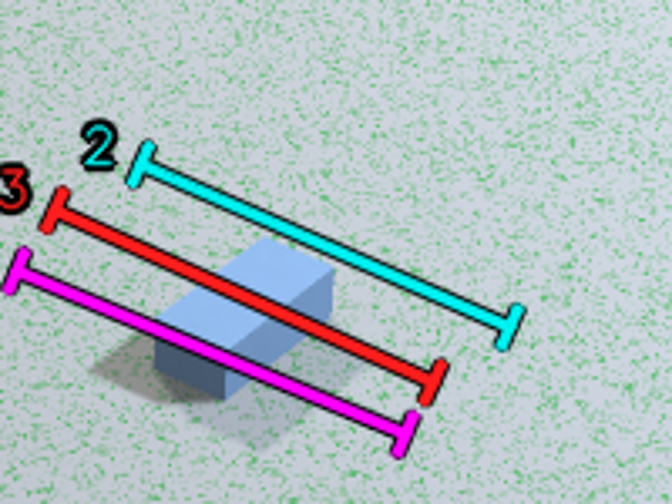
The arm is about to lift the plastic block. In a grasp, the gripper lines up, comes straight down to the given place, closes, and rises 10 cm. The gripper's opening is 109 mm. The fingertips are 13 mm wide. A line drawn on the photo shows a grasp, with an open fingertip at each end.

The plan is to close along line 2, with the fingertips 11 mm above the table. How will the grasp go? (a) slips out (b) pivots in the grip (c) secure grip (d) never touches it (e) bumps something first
d
